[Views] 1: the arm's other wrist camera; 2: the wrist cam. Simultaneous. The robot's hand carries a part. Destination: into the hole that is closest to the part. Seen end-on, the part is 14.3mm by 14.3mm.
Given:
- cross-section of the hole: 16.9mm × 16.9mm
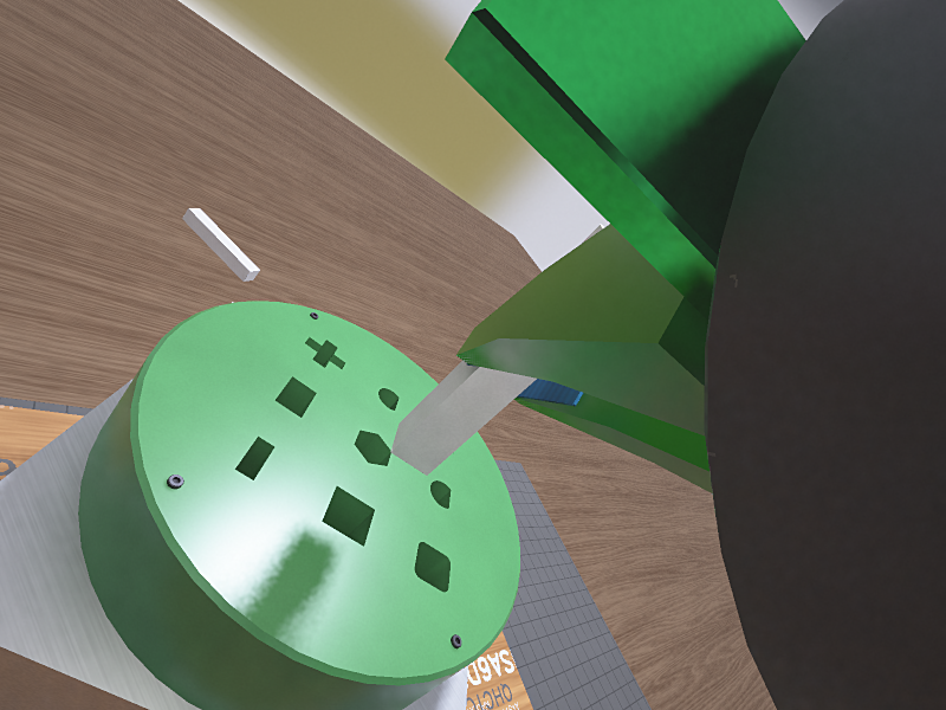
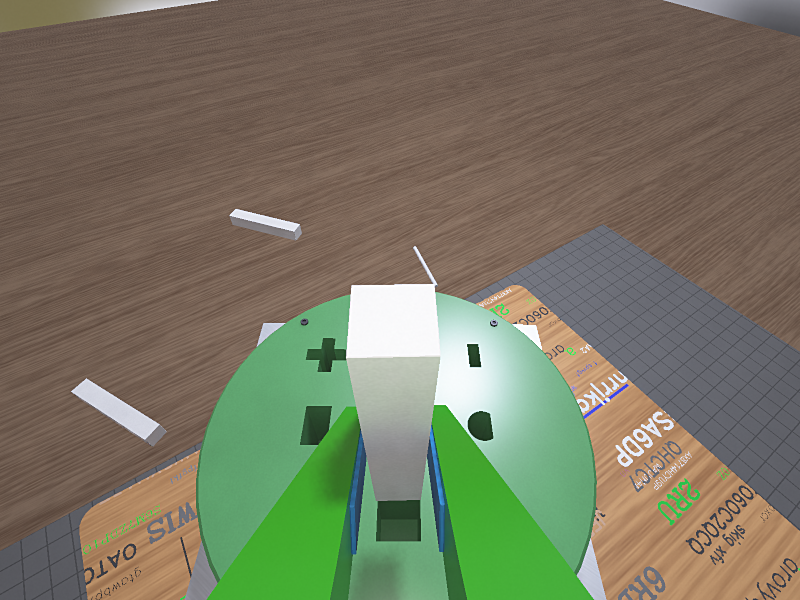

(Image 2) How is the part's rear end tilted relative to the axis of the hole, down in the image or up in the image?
down
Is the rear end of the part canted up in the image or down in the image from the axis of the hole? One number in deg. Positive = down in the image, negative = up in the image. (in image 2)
3.0
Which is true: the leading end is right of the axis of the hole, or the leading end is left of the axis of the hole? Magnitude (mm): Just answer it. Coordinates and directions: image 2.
0.2 mm left
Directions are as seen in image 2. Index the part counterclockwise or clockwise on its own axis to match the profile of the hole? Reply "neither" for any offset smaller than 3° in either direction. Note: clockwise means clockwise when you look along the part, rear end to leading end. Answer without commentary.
neither
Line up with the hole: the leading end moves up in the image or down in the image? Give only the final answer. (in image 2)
down
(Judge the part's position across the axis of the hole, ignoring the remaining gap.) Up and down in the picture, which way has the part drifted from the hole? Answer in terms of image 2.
Up
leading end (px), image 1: (412, 449)
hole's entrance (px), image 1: (350, 515)
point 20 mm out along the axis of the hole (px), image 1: (384, 482)
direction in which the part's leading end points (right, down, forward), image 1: [-0.65, 0.64, 0.40]
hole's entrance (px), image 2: (398, 516)
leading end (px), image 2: (398, 476)
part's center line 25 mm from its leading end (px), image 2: (397, 451)
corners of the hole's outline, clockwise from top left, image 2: (377, 493), (420, 493), (421, 541), (375, 541)
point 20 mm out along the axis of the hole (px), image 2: (398, 501)
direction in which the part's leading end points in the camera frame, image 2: [-0.01, 0.62, 0.78]
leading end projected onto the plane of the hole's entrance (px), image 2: (398, 506)
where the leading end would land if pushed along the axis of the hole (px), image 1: (352, 507)
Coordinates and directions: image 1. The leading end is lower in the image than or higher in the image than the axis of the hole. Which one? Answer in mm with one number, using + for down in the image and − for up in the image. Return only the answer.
-1.4
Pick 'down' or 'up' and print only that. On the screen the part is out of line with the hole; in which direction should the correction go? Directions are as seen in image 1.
down
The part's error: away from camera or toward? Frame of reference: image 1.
Away from the camera.
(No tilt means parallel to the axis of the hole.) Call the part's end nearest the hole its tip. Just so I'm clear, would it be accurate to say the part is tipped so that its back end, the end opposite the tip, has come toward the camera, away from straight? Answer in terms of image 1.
Yes
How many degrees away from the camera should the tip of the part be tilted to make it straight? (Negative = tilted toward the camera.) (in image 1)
-2.9°
